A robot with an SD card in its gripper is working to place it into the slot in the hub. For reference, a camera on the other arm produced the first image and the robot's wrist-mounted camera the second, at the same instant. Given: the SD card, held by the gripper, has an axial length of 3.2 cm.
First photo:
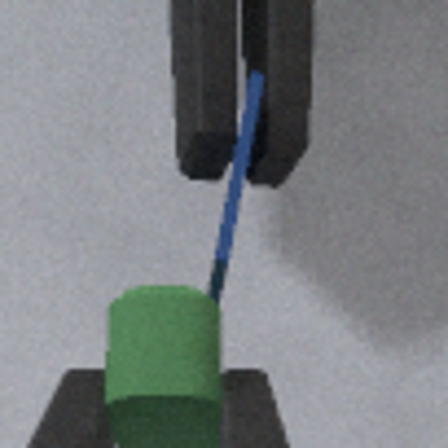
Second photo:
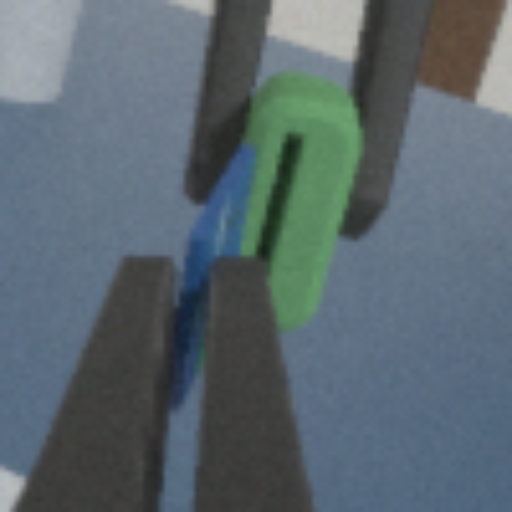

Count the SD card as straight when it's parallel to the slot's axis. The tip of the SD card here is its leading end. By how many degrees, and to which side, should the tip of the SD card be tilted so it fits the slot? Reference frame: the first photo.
10° to the right
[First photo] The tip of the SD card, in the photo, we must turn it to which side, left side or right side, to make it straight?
right
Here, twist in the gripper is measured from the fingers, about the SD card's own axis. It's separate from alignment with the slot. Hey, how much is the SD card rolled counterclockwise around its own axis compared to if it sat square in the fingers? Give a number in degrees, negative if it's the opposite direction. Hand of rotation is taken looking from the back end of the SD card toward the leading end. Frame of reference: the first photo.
-8
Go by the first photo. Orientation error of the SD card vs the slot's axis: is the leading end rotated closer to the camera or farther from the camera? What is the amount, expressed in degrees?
7 degrees closer
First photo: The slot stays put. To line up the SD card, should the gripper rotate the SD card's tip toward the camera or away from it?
Rotate the tip 7° away from the camera.
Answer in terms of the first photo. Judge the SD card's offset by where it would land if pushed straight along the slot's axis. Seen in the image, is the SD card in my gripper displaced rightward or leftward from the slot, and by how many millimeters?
Rightward, 5.0 mm
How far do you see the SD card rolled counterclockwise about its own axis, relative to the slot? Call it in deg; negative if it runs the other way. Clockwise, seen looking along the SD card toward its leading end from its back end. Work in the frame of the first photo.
4
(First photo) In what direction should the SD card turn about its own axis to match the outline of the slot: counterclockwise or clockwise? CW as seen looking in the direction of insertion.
Clockwise
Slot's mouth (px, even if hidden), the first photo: [179, 323]
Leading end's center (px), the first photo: [213, 299]
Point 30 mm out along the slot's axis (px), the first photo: [180, 136]
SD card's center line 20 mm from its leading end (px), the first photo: [235, 183]
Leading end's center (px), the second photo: [236, 226]
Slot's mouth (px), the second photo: [273, 218]
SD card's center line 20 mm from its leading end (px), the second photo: [205, 286]
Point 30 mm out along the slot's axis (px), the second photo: [276, 295]
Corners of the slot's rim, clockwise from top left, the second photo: [285, 133], [303, 137], [260, 298], [244, 295]
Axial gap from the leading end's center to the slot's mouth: 0.41 cm
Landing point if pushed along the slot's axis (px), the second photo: [236, 216]
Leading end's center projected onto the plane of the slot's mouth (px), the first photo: [213, 325]
